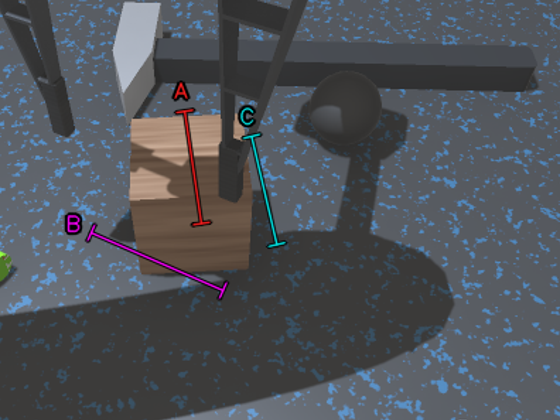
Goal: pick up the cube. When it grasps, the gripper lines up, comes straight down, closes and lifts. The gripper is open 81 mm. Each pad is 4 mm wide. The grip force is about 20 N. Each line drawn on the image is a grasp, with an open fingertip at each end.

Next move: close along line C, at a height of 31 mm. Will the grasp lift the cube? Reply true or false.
false
